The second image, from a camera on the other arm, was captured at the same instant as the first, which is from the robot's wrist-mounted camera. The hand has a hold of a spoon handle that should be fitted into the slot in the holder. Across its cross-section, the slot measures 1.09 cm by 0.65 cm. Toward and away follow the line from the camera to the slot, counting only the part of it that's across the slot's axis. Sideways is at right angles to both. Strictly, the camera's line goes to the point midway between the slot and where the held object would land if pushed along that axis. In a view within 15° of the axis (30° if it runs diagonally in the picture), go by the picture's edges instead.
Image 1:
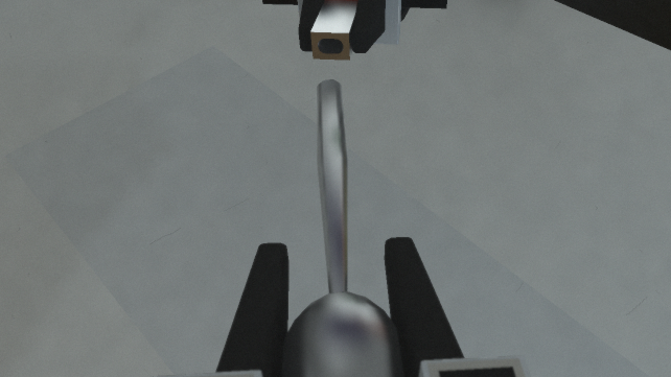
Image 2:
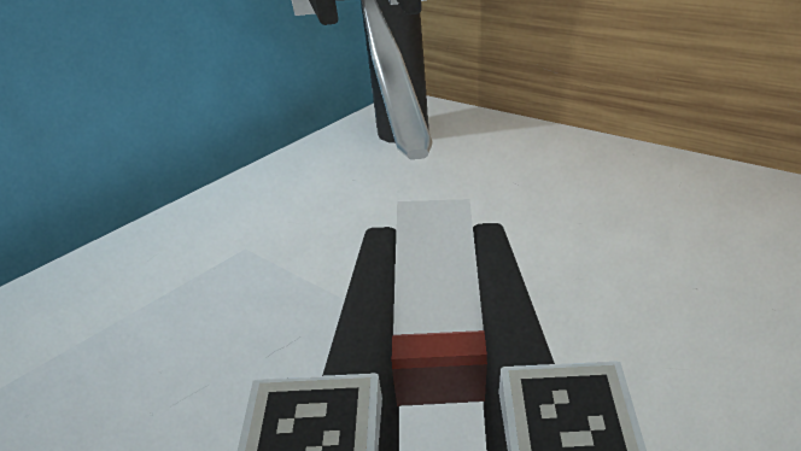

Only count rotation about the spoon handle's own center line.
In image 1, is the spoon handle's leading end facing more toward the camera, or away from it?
Away
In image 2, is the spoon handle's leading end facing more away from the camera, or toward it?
Toward
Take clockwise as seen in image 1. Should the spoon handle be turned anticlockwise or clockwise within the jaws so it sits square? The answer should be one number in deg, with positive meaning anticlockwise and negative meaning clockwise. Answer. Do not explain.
-5.2
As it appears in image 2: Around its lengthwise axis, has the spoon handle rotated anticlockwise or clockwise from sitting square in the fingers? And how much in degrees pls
5.2 deg clockwise
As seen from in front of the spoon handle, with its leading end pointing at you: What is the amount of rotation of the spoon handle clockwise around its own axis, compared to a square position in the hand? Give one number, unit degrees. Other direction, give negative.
+5.2
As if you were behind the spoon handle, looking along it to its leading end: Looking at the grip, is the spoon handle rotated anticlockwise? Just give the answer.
Yes
